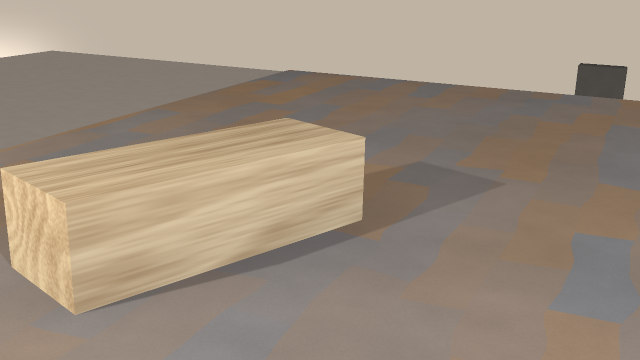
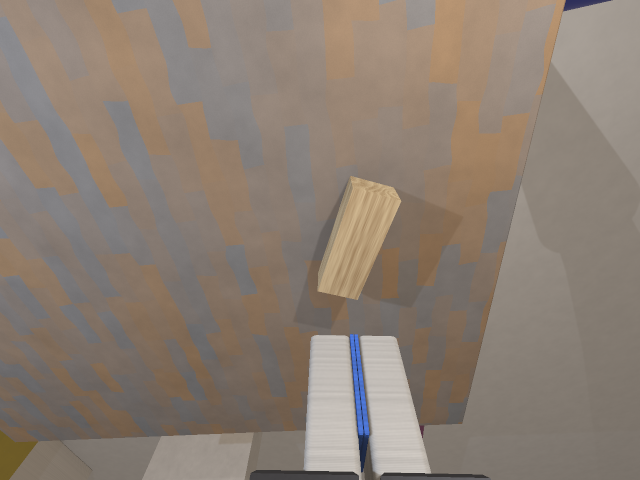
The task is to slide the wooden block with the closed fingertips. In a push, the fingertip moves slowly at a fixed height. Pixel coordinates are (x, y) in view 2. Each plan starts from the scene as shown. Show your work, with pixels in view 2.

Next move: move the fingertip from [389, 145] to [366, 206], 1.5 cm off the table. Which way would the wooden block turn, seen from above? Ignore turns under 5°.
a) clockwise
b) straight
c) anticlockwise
Center of mass: [354, 241]
The line of the push goes through the center of mass.
That leaves almost no lever to turn it.
Answer: b

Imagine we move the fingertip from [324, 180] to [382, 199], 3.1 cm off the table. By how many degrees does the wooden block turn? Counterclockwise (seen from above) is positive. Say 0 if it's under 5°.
Center of mass: [354, 241]
Looking along the push, its line passes 6.0 cm left of the center of mass.
Pushing on the left turns it clockwise.
Answer: -29
